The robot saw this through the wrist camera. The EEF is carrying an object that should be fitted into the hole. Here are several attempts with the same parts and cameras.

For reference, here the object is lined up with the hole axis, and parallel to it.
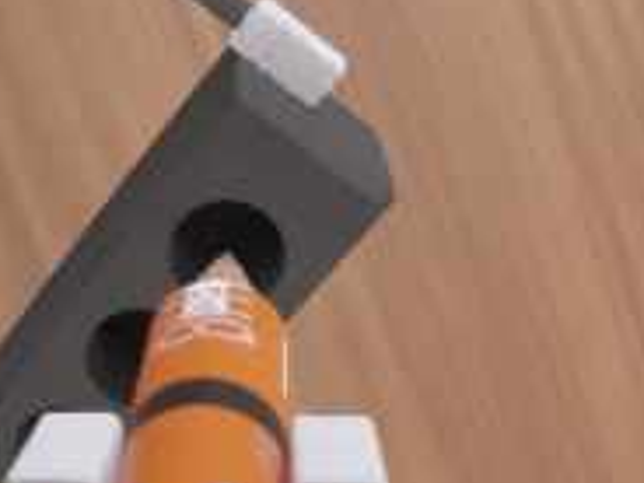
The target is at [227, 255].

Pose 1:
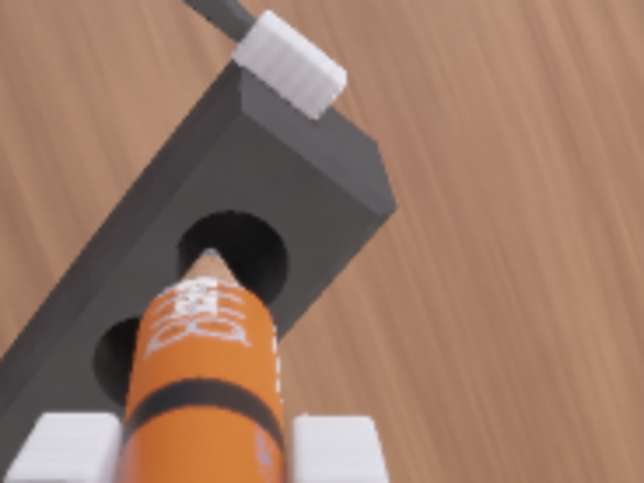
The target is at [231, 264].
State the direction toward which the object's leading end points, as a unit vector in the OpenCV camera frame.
[-0.04, -0.47, 0.88]

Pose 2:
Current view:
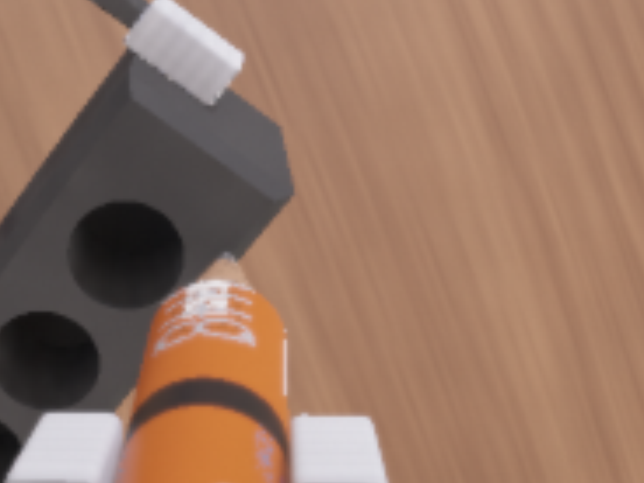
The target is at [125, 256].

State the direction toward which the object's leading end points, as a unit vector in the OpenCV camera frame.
[0.00, -0.46, 0.89]

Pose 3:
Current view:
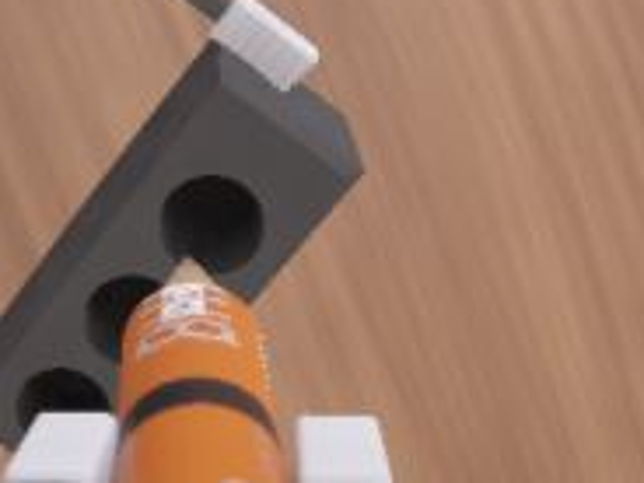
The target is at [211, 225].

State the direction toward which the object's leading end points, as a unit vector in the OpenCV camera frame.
[-0.09, -0.45, 0.89]

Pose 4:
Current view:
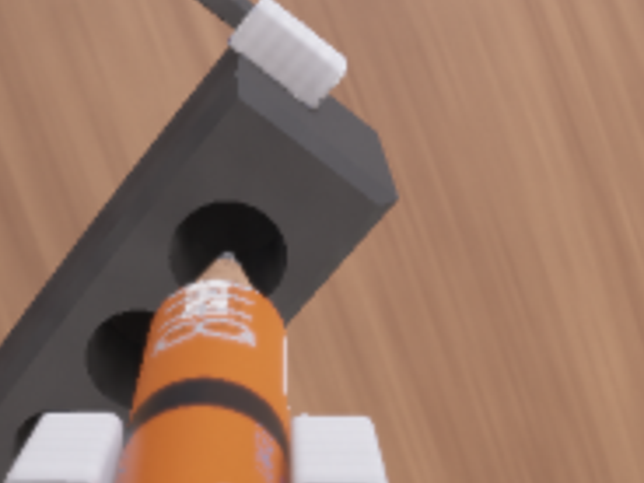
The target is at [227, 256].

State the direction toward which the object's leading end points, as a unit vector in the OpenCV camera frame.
[0.00, -0.46, 0.89]

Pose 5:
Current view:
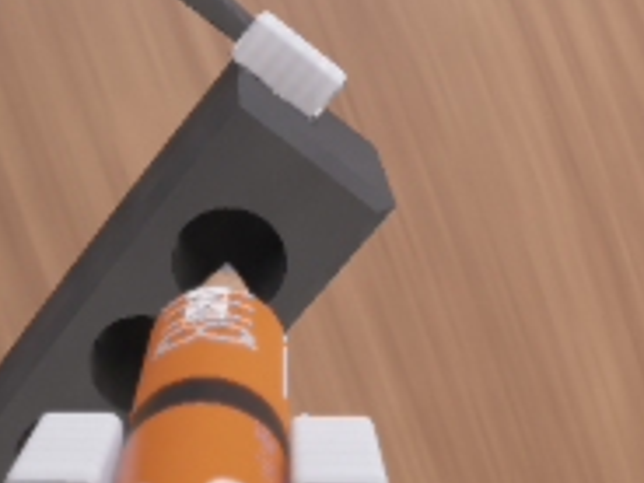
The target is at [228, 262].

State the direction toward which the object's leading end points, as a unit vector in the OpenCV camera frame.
[0.00, -0.43, 0.90]

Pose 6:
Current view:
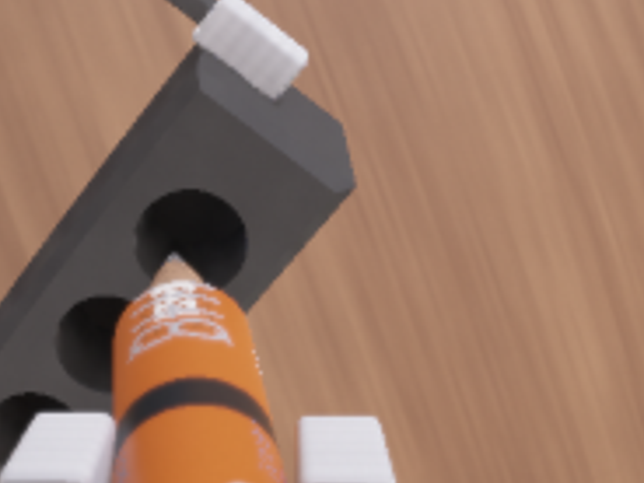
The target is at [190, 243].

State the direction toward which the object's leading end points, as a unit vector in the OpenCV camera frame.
[-0.12, -0.45, 0.88]

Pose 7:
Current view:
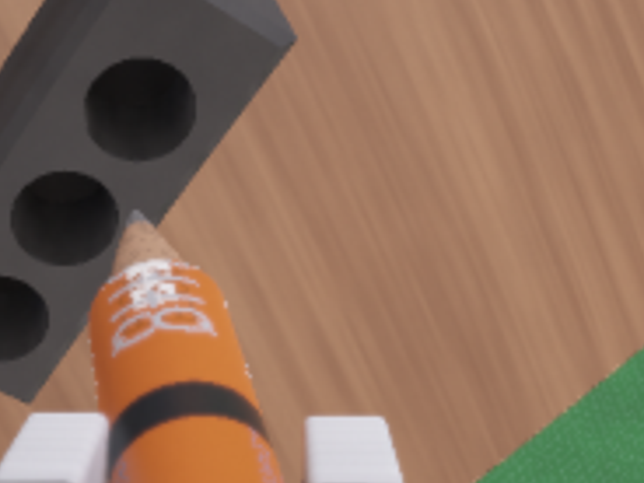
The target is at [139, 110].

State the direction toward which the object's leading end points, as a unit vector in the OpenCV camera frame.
[-0.20, -0.56, 0.80]
